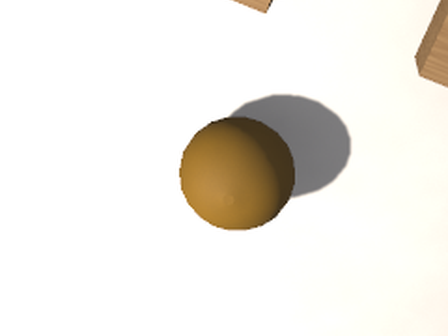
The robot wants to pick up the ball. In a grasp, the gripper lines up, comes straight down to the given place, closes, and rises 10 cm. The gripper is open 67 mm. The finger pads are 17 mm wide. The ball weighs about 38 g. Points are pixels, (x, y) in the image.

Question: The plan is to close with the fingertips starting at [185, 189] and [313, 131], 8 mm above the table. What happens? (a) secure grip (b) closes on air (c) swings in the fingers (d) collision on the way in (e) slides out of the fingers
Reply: a
